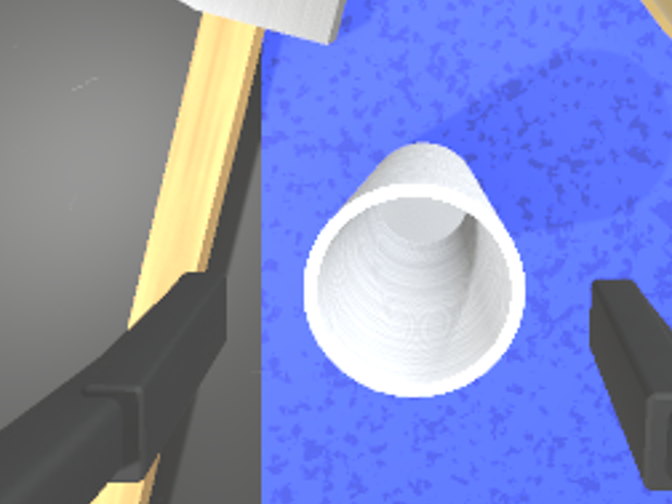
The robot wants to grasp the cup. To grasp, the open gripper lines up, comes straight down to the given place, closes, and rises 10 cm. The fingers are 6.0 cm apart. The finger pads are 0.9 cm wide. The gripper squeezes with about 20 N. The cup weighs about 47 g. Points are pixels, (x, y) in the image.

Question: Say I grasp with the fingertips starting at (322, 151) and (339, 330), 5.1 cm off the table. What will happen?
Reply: It slips out as the fingers close.
